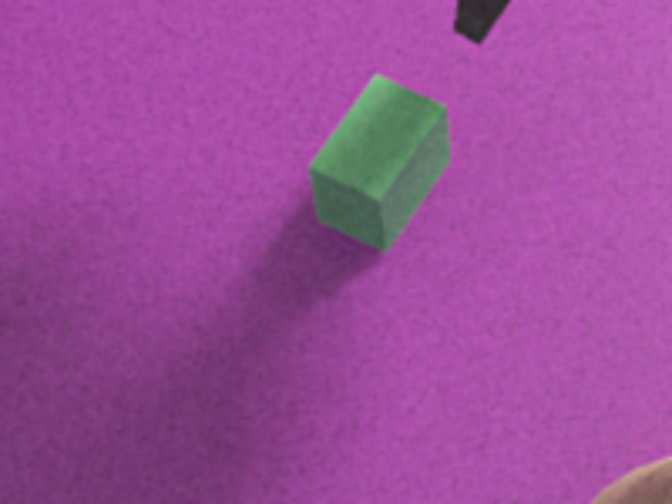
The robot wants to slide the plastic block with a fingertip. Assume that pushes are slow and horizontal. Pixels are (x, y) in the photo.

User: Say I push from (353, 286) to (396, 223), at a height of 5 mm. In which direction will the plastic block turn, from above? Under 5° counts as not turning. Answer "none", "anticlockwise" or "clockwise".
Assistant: anticlockwise
